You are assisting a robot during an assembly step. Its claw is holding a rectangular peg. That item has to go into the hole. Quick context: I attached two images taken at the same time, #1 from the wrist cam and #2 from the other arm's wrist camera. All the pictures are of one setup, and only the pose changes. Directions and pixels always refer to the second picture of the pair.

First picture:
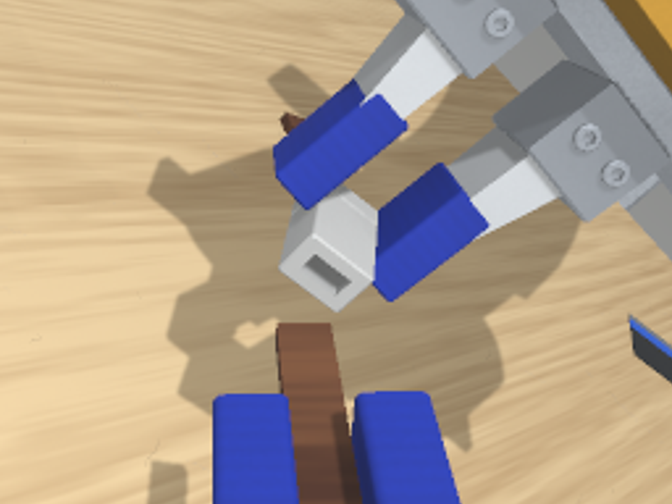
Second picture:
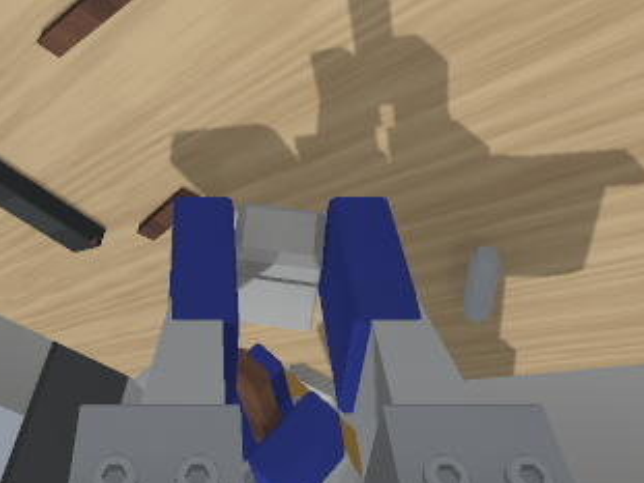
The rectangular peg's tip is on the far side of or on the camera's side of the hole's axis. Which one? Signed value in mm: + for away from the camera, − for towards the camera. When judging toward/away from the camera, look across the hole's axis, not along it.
-3
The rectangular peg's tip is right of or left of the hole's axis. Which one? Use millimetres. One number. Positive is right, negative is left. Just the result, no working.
-5
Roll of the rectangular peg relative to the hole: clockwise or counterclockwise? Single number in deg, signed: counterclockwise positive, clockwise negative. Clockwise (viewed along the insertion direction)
37

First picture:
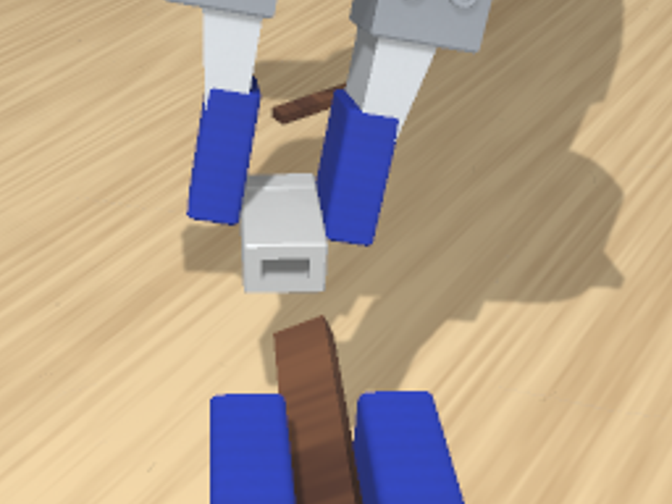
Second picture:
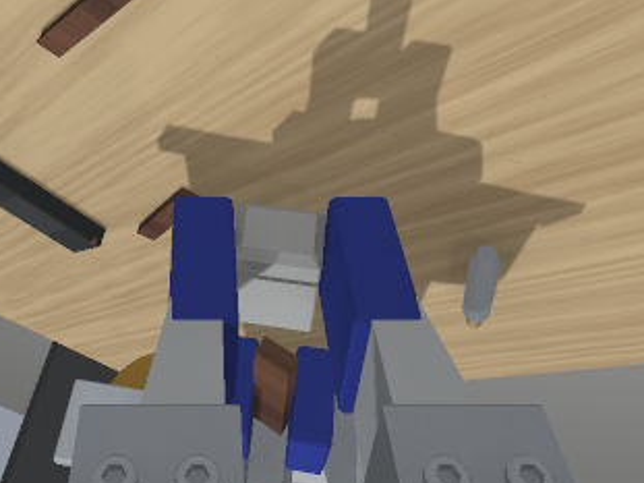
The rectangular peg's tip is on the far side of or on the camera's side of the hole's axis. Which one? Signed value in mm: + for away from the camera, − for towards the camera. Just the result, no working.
-2
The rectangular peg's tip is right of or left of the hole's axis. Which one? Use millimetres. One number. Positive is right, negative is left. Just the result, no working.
1
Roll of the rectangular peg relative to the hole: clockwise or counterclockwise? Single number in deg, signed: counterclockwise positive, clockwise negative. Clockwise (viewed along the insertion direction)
25

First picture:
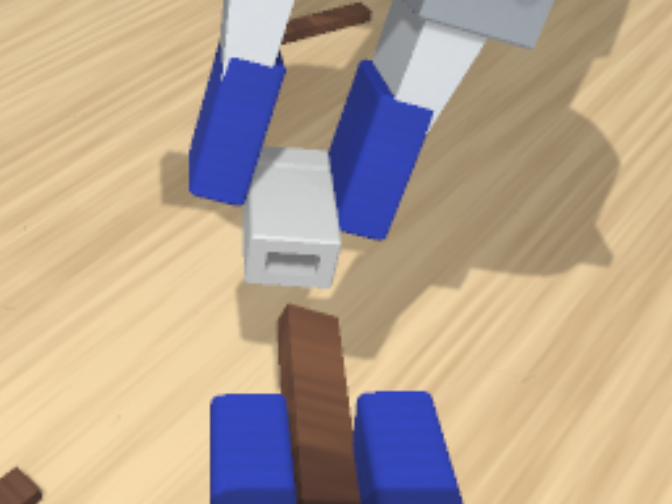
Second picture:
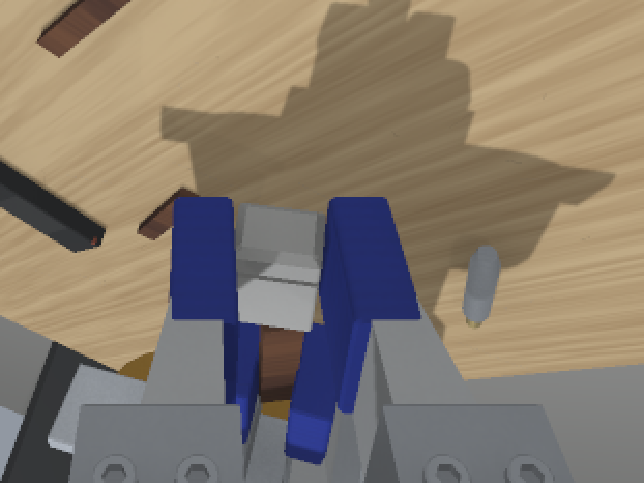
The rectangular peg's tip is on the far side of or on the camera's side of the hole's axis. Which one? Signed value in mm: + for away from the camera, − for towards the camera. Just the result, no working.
1
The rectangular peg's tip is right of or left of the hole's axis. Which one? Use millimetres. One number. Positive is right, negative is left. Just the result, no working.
2
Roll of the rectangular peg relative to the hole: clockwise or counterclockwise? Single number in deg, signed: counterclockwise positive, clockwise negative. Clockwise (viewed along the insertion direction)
-16

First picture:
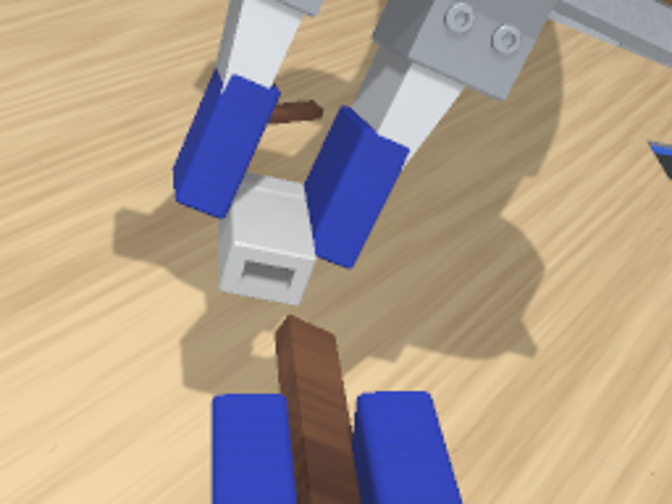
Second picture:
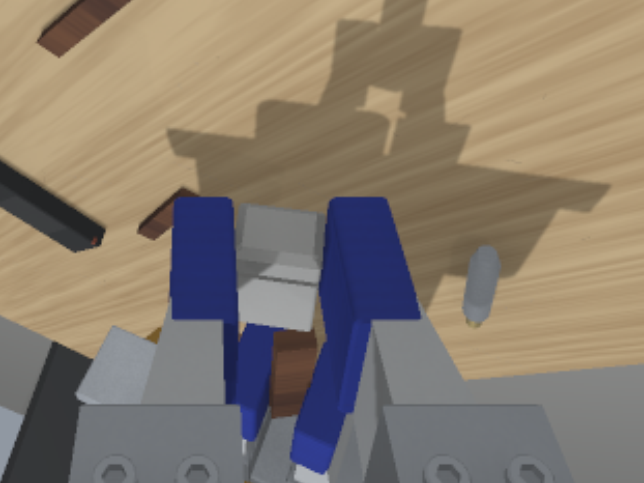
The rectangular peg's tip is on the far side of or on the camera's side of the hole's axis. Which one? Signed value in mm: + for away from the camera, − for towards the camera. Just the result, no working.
-1
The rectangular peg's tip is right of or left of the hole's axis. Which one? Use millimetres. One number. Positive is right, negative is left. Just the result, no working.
4
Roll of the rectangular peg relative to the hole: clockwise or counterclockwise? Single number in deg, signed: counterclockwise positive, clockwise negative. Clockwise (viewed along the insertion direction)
-16

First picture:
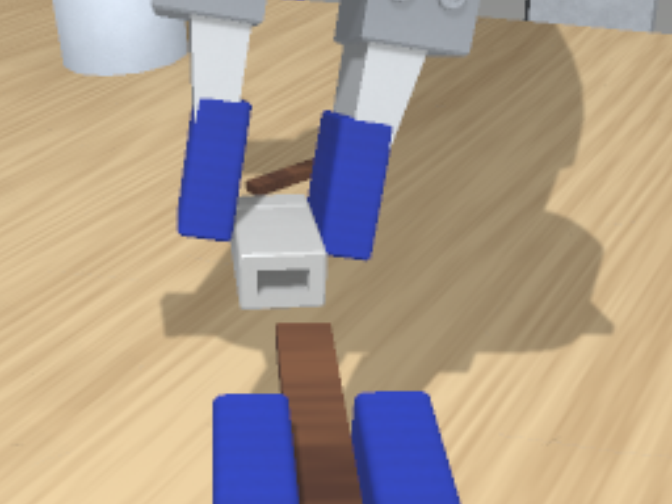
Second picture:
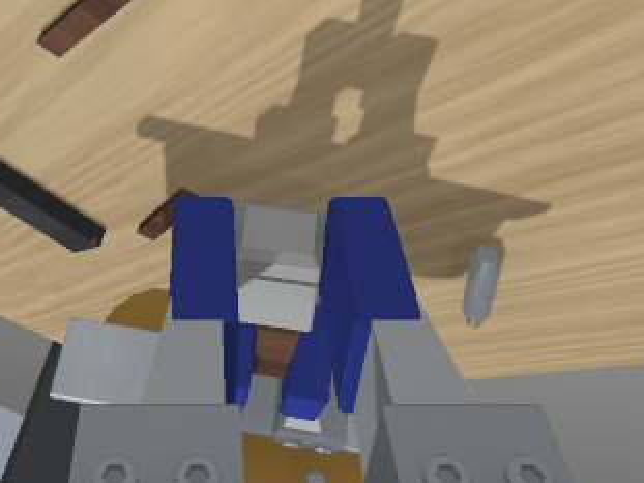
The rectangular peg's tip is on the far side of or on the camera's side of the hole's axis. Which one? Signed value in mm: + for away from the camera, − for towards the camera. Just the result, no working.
2
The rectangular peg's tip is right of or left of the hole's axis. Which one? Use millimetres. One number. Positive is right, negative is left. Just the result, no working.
1
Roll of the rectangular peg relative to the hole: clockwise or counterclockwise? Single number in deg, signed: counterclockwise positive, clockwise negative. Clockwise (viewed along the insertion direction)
0

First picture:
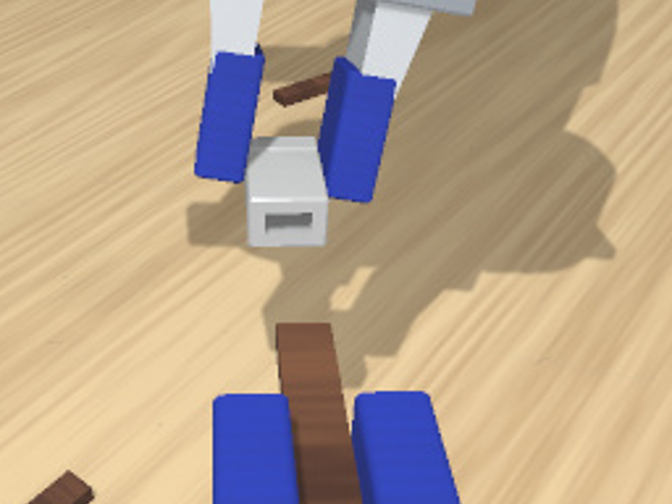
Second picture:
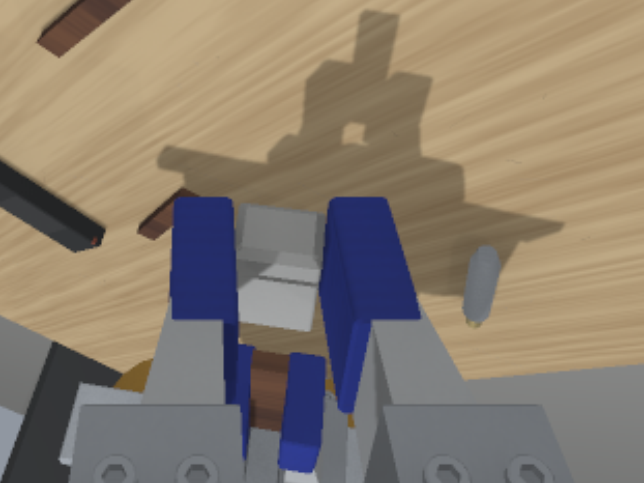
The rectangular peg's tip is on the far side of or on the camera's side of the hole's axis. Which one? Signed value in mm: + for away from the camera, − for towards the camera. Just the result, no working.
0
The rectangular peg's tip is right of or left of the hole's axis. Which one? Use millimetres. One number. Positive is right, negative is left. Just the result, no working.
0
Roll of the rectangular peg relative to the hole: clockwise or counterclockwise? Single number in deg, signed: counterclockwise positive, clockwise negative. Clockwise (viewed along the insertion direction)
0
